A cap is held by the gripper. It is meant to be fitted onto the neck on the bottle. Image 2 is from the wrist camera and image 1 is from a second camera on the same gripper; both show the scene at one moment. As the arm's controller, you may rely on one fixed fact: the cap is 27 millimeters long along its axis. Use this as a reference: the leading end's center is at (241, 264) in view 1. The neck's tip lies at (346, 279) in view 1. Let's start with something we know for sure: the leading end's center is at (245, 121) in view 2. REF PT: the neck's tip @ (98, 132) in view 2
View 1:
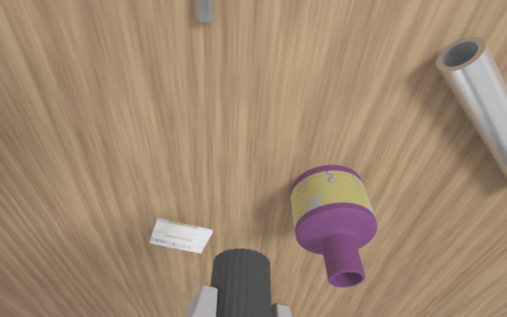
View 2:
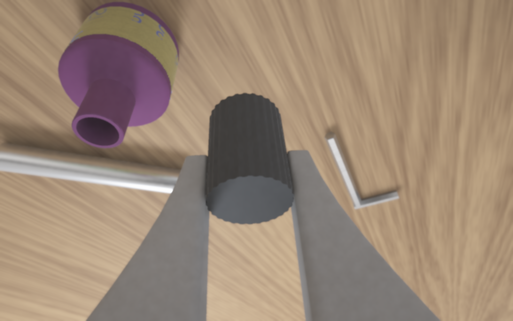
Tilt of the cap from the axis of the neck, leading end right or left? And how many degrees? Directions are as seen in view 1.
Right, 1°

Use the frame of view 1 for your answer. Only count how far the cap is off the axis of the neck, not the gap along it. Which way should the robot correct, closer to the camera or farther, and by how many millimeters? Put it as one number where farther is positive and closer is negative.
+23.0 mm

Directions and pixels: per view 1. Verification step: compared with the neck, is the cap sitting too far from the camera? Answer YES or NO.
NO
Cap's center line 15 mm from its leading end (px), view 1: (239, 307)
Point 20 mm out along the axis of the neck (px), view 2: (75, 186)
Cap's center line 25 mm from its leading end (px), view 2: (249, 194)
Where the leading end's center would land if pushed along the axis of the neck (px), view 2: (245, 116)
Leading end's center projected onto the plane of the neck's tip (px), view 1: (241, 257)
